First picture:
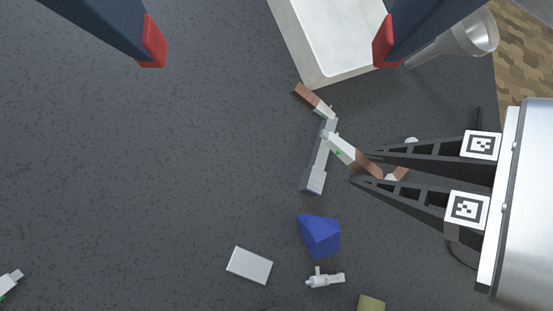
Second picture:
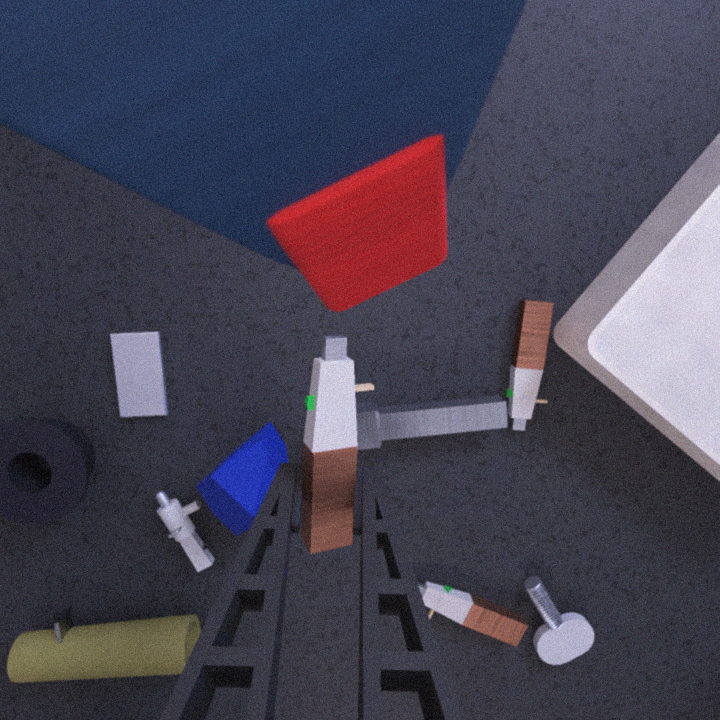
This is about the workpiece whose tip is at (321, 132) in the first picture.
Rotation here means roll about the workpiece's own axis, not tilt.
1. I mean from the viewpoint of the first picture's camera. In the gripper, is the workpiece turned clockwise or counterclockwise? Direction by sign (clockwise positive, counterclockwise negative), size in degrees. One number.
-23

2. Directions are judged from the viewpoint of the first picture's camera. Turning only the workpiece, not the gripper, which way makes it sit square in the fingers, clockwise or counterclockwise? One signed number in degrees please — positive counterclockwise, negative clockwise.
-23

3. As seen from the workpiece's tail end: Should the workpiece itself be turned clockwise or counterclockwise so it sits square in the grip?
Counterclockwise

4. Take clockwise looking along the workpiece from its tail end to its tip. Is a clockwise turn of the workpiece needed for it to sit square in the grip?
No
